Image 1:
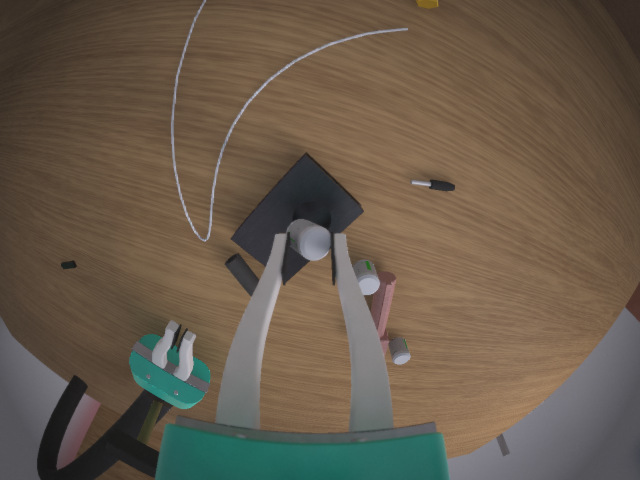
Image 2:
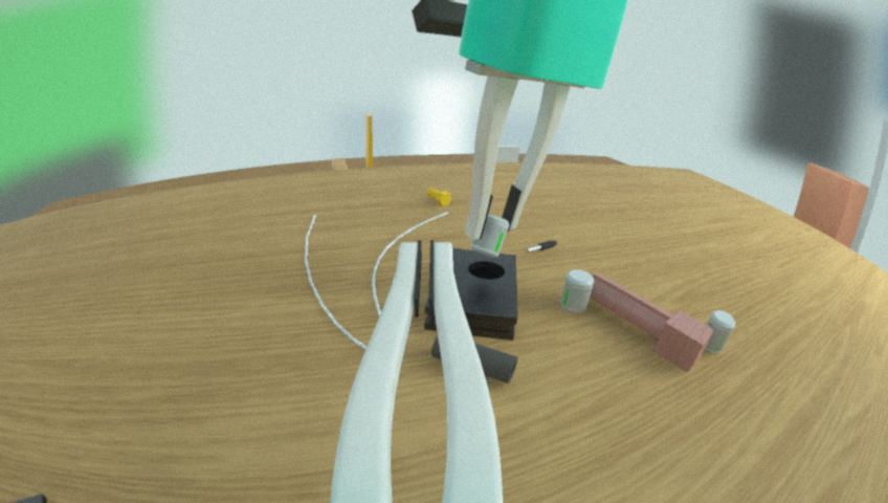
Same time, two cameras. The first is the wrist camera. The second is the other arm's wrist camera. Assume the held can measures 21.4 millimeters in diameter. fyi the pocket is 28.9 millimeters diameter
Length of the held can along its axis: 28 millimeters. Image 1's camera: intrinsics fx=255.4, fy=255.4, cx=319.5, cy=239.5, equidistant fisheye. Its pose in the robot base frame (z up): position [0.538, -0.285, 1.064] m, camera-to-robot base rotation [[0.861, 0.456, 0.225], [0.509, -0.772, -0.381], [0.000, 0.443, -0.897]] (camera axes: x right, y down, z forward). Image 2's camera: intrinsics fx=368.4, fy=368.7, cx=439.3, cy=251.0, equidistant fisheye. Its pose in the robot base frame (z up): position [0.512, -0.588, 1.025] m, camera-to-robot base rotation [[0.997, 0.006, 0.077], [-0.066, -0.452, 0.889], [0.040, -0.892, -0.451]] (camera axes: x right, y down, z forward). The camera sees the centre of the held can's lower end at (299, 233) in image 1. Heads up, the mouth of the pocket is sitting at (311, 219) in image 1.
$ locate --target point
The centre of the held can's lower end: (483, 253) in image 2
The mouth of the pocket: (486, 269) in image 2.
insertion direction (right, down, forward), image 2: [-0.04, 0.89, 0.45]
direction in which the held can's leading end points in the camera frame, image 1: [-0.46, -0.25, 0.85]
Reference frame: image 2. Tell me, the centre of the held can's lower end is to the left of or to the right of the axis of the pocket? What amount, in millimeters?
left, 3.7 mm
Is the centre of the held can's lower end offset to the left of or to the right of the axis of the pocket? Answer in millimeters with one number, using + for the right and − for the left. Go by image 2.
-3.7
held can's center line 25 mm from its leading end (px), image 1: (315, 243)
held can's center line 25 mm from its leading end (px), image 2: (494, 221)
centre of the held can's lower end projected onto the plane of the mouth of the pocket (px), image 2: (481, 274)
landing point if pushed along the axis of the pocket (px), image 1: (300, 223)
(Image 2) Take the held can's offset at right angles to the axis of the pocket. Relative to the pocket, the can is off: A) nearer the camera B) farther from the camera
A
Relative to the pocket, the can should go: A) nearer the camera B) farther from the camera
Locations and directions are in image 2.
B
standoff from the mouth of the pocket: 17.4 mm
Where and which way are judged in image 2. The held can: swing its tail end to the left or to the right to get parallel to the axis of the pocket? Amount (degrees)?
left, 14 degrees
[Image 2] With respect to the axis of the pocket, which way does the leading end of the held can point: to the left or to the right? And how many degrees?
left, 14 degrees
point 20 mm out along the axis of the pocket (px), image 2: (489, 246)
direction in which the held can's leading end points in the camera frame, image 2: [-0.33, 0.94, 0.05]
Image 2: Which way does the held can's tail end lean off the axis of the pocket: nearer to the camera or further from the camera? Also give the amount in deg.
further, 26 degrees
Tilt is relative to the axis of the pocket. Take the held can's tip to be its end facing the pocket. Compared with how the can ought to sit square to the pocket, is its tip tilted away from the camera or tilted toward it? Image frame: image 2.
Toward it
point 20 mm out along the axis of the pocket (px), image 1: (310, 230)
